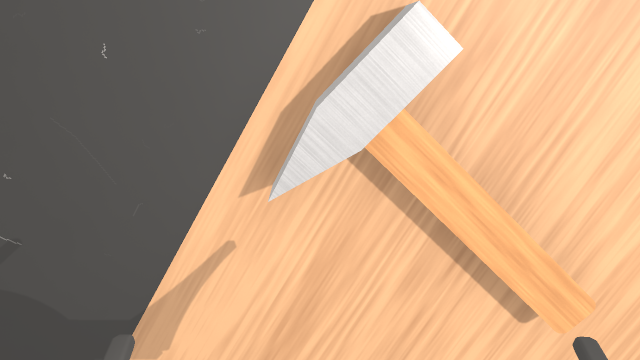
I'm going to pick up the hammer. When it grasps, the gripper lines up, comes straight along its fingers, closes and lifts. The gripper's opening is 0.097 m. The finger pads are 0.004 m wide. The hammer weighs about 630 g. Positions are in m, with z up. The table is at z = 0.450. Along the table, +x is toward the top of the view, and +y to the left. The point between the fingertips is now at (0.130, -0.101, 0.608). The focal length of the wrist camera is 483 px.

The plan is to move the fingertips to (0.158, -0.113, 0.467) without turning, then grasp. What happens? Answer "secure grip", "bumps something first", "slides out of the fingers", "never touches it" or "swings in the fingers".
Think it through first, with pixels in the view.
Open fingertips: (255, 113) and (455, 116)
Their height above the table: 0.017 m
Way in: clear.
The fingers overlap it by 0.014 m from their tips.
They meet a corner or a slope.
That's too steep for friction to hold.
Answer: slides out of the fingers
